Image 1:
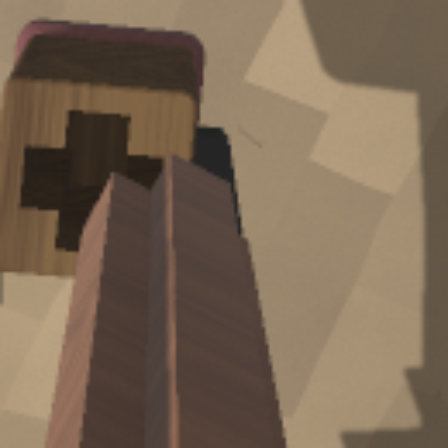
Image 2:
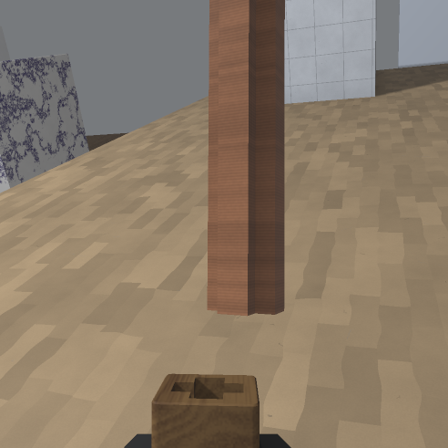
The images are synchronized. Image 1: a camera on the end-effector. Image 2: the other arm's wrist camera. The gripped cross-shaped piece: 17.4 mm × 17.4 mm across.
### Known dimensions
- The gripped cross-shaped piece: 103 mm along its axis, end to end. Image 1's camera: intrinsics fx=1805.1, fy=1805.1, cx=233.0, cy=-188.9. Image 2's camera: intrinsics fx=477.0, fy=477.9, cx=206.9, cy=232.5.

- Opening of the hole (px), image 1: (92, 182)
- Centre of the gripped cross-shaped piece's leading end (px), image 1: (165, 235)
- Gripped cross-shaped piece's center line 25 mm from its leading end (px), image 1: (166, 298)
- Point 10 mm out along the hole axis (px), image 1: (89, 201)
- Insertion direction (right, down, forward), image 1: [-0.03, -0.02, 1.00]
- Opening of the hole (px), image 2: (208, 387)
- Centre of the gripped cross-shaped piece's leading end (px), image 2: (245, 310)
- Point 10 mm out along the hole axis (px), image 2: (208, 346)
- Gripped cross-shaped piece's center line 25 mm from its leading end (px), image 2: (246, 209)
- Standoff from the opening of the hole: 19.2 mm
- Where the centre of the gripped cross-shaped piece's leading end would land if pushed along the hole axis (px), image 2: (245, 389)
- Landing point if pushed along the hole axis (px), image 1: (166, 195)
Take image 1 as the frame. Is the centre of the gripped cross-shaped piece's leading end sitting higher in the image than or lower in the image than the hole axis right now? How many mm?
1.7 mm lower
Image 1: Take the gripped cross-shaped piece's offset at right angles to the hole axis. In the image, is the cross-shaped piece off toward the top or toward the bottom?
Bottom
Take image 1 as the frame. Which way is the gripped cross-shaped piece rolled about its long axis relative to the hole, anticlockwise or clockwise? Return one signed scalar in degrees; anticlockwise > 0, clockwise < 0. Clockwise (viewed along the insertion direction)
-22
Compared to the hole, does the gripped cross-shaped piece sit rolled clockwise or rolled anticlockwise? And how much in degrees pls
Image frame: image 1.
22 degrees clockwise
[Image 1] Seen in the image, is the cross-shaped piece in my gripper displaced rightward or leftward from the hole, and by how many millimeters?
Rightward, 9.2 mm
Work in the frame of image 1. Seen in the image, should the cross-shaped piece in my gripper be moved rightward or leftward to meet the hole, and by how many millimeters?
Leftward, 9.2 mm
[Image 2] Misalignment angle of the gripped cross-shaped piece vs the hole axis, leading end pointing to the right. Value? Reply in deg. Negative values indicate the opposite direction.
0
